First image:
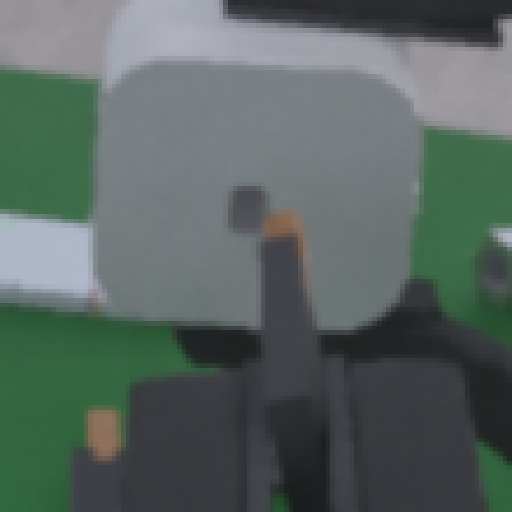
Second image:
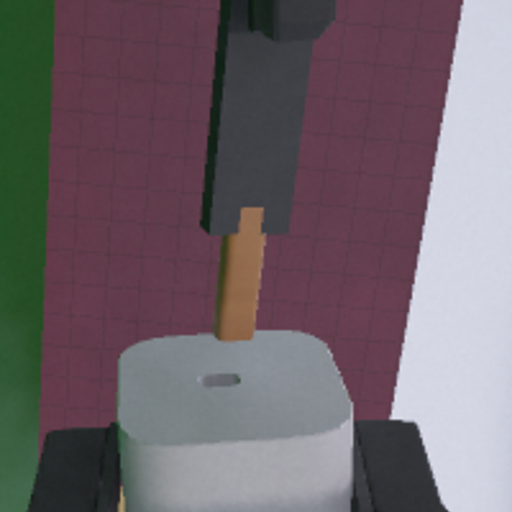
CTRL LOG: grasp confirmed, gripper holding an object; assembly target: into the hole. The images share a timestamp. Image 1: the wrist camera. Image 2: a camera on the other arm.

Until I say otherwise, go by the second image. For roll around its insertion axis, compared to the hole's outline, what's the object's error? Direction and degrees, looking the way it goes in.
Counterclockwise 15°
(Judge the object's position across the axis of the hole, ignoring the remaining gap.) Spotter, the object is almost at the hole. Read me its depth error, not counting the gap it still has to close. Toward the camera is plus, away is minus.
+3 mm
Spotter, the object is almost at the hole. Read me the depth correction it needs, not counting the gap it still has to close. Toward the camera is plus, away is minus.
-3 mm
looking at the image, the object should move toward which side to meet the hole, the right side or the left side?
the left side
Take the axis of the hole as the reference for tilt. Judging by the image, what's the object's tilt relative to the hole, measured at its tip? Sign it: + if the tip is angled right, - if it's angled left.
-7°
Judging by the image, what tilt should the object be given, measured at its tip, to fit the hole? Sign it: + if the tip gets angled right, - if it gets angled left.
7°
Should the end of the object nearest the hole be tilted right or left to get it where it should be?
right
